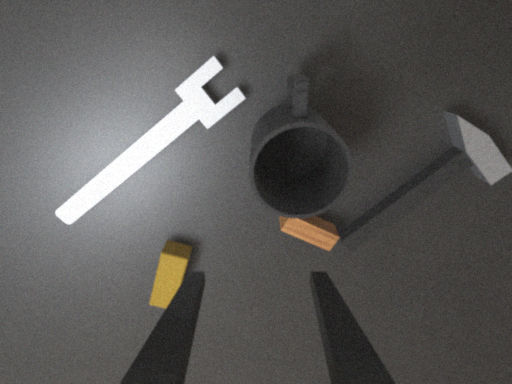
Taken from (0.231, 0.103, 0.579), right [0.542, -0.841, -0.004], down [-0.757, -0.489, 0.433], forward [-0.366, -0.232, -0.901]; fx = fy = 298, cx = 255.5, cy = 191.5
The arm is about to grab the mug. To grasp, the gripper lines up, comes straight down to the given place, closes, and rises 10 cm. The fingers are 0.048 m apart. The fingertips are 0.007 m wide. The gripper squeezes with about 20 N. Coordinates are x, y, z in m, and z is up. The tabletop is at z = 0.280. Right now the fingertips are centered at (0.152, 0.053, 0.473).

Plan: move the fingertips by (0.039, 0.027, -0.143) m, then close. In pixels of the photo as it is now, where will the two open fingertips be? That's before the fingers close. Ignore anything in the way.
(226, 111) and (284, 111)

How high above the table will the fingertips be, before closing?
0.051 m

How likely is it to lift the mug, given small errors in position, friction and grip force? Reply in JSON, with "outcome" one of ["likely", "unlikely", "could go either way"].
{"outcome": "unlikely"}
